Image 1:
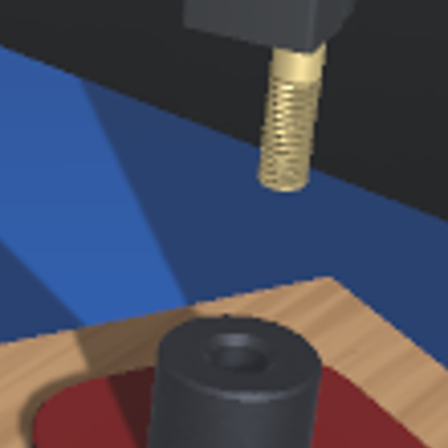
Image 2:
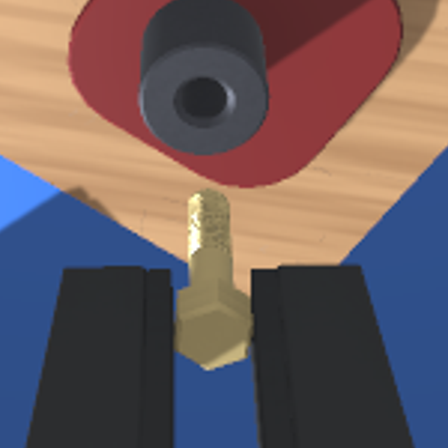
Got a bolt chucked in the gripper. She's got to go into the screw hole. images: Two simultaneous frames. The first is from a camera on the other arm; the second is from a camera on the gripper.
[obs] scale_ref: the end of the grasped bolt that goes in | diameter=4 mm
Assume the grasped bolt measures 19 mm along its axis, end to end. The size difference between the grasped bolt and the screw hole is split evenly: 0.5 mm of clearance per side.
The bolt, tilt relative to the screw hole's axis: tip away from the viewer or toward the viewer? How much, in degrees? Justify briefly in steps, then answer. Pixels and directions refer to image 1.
If it were straight, the bolt would be seen about 65° from end-on
It's seen about 65° from end-on
Its rear end leans 65 - 65 = 0°
So: 0°

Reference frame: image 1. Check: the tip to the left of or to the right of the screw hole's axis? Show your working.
Tip at (282, 180), screw hole at (240, 352)
Gap along the axis ≈ 16.3 mm
Pushed straight in, it lands at (258, 358)
Its miss has a component of 19.2 px to the right
Scale that way ≈ 12.13 px/mm
Offset = 19.2 / 12.13 = 1.6 mm
So: right

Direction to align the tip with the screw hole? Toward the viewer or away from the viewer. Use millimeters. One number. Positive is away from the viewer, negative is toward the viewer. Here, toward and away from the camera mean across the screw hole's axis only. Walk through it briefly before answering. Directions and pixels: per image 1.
Image 1: tip at (282, 180), screw hole at (240, 352)
Image 2: tip at (208, 205), screw hole at (204, 101)
Let g be the gap along the axis, d the offset away from image 1's camera, and s the offset to the right in image 1
s ≈ 1.6 mm
In image 1 it looks 13.9 mm out along the axis: 0.87 g + 0.5 d = 13.9
In image 2 it looks 0.0 mm across the axis (right is positive): 0.95 d + 0.3 s = 0.0
Solving: g = 16.3 mm, d = -0.5 mm
So: 0.5
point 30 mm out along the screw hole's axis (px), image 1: (282, 11)
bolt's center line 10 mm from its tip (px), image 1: (297, 61)
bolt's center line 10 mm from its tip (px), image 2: (210, 270)
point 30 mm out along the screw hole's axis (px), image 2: (210, 282)
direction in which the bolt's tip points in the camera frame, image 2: [0.06, -0.41, 0.91]
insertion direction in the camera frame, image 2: [0.06, -0.41, 0.91]
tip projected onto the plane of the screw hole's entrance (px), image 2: (205, 115)
